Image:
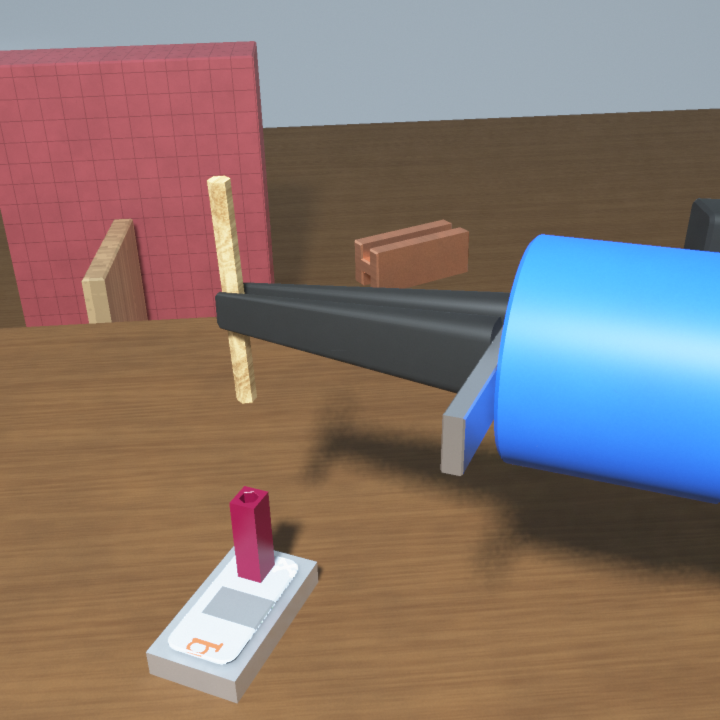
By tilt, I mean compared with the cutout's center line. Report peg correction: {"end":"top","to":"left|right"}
{"end":"top","to":"right"}

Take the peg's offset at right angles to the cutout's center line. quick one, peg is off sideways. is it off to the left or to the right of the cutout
to the right

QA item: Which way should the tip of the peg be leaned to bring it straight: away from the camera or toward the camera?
The tip should be leaned 3° toward the camera.

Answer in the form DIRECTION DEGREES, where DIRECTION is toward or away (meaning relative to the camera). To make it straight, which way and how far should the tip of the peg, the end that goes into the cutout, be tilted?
toward 3

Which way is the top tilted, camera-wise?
Toward the camera.

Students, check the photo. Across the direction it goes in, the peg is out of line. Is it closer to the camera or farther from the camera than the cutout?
Closer

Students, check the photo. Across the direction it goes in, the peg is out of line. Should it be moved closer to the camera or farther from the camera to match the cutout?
Farther

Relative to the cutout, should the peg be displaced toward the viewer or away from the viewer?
Away from the viewer
